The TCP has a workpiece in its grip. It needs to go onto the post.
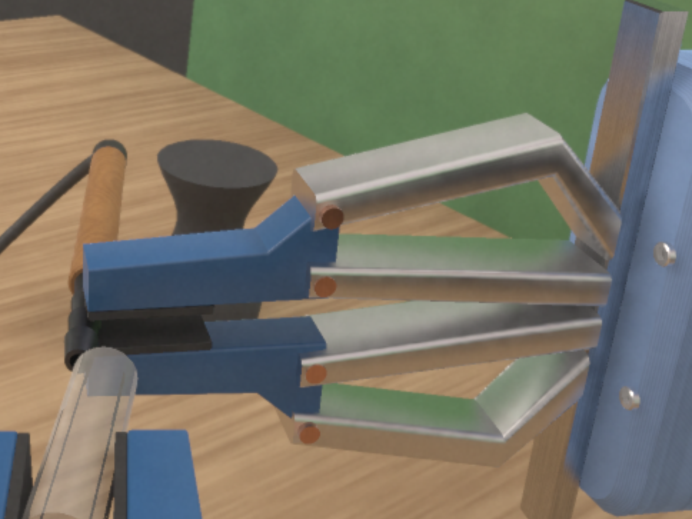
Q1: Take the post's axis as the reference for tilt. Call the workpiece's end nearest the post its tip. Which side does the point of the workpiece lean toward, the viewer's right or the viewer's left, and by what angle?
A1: The viewer's right, 5°
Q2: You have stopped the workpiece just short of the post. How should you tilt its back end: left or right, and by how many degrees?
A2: Right, 5°
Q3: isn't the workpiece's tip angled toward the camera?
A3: no
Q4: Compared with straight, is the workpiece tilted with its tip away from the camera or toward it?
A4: It's tilted with its tip away from the camera.
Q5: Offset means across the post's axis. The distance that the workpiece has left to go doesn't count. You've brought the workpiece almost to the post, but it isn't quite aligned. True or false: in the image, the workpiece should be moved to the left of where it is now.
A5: True
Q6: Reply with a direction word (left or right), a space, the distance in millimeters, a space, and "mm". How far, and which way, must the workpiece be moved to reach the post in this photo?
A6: left 5.3 mm
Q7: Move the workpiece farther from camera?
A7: No
